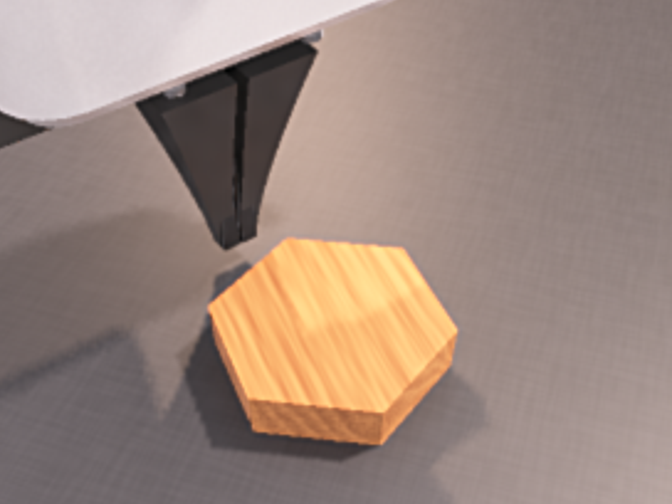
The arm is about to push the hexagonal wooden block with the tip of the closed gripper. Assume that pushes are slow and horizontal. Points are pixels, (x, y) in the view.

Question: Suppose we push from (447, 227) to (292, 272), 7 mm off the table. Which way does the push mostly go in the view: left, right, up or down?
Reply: left

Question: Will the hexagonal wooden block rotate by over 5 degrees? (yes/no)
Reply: yes
